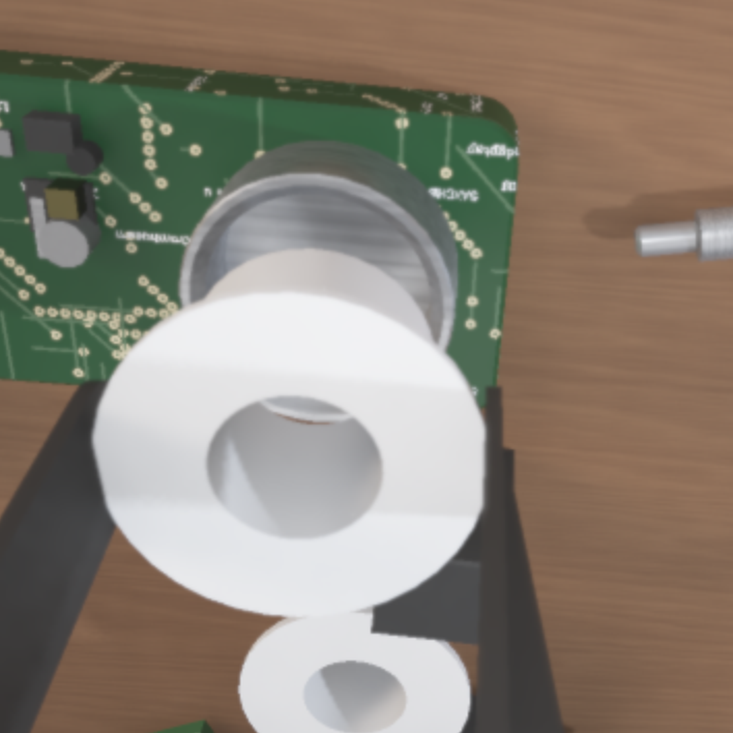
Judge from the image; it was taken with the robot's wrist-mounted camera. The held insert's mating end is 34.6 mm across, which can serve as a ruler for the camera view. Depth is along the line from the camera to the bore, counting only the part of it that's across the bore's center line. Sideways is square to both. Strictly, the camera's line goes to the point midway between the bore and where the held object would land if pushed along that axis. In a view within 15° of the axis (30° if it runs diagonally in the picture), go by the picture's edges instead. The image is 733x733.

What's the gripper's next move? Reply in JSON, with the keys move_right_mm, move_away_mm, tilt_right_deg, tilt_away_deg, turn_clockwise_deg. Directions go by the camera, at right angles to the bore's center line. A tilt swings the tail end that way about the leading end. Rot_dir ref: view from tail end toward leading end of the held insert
{"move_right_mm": -2.1, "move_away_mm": -1.0, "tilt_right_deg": -4, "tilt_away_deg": 2, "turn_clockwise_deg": 0}
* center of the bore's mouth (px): (317, 307)
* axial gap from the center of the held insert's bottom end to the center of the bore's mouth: 14 mm
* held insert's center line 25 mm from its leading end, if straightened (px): (281, 460)
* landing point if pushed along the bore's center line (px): (328, 317)
